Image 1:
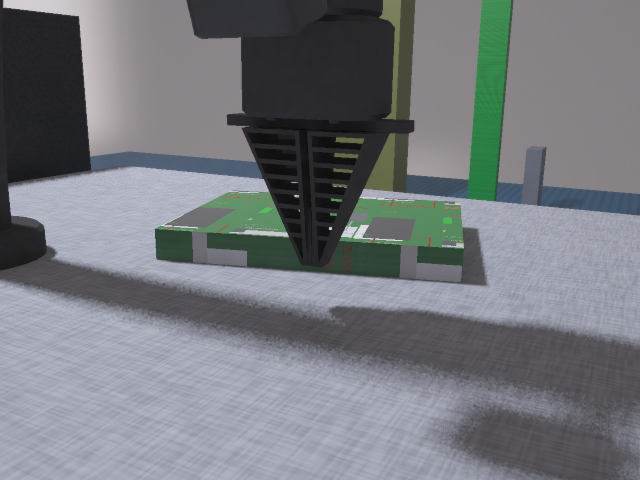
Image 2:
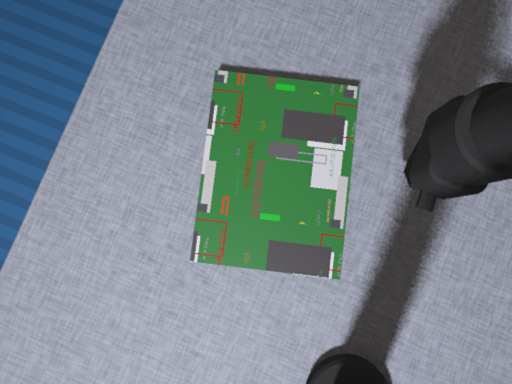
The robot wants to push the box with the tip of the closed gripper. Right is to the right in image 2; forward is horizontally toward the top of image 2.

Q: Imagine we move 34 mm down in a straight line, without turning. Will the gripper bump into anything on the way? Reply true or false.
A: true
